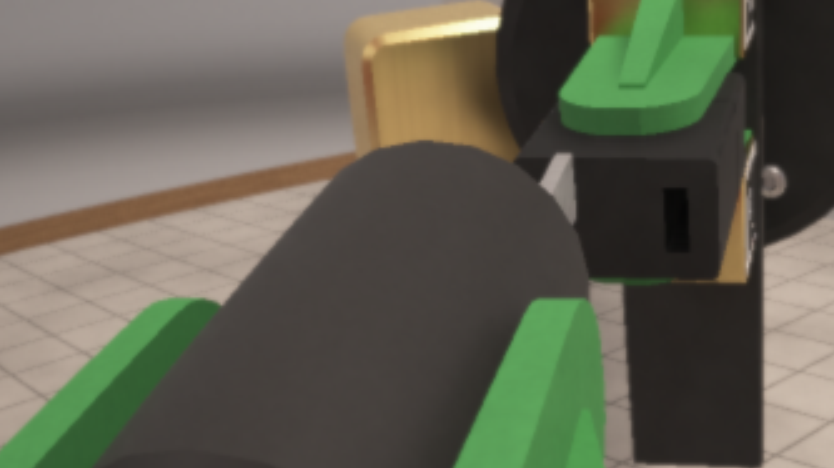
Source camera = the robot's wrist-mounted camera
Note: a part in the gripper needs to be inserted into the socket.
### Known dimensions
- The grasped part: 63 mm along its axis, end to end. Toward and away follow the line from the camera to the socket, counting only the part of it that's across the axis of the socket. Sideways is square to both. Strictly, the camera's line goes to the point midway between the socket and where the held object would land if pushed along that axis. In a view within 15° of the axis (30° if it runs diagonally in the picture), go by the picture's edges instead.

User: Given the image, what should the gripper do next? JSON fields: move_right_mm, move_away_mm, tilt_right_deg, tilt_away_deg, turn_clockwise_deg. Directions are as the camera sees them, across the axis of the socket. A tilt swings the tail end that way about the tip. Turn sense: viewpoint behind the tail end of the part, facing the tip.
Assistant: {"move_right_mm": 11.6, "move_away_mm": 1.8, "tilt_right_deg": -3, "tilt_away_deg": 0, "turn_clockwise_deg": 0}
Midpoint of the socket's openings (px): (616, 219)
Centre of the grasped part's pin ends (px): (501, 184)
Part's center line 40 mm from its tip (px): (366, 422)
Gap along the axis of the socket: 9.9 mm
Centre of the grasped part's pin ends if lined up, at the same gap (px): (597, 259)
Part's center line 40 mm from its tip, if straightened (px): (343, 410)
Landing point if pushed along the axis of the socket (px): (528, 148)
